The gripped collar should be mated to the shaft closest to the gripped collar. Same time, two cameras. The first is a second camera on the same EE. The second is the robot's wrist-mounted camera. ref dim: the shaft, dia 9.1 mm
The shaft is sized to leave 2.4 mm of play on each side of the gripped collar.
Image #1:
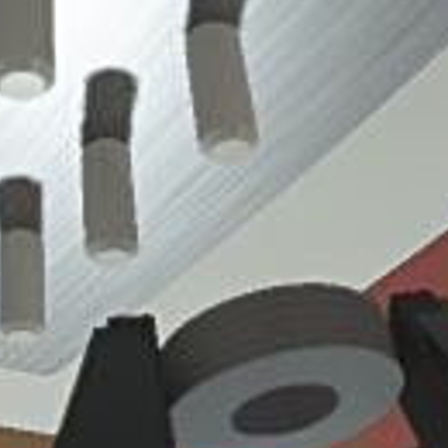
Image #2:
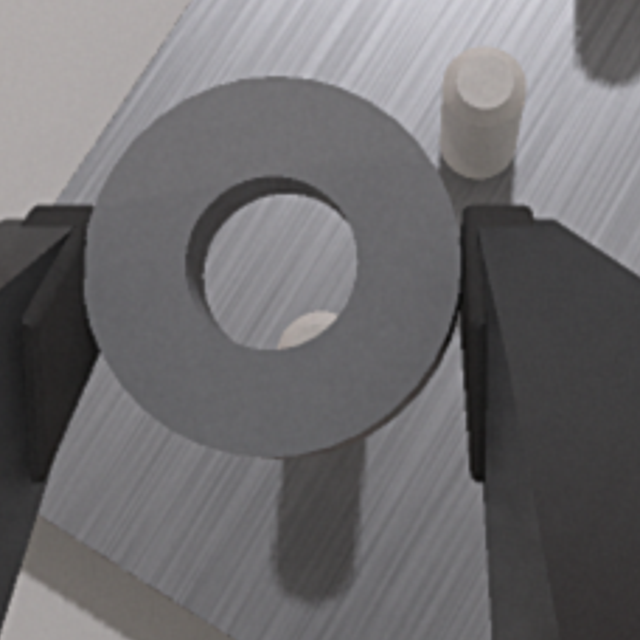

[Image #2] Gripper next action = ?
Swing the gripped collar's tail end 3 degrees right and 6 degrees toward the top of the picture, pivoting on its leading end. Then guide it straight on.
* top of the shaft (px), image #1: (230, 152)
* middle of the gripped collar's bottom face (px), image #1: (271, 349)
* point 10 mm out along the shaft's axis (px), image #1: (239, 209)
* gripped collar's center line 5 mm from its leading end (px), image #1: (278, 382)
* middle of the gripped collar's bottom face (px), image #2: (284, 275)
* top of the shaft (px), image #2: (320, 353)
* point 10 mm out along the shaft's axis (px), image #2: (315, 334)
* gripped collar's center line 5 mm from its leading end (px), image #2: (277, 268)
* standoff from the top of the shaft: 31 mm
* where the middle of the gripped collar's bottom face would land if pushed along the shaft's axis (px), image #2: (305, 344)
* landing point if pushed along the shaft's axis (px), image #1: (239, 155)

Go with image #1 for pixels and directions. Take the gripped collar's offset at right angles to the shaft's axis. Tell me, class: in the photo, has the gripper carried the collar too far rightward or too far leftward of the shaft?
It has carried it too far rightward.

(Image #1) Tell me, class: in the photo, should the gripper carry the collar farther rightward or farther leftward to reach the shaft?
It should carry it farther leftward.
